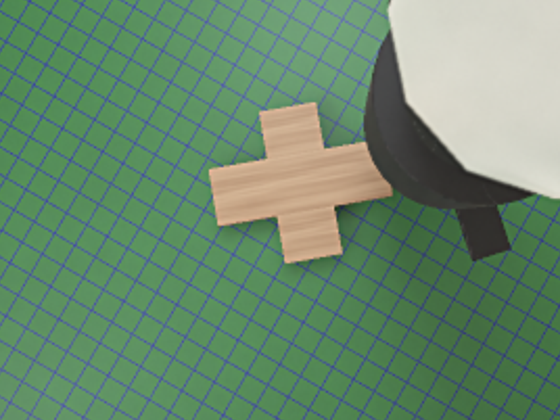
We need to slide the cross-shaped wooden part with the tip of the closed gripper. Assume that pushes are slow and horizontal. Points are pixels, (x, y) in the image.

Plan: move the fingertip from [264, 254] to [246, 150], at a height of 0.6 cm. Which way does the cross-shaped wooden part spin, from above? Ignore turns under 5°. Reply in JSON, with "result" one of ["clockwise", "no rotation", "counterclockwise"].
{"result": "clockwise"}
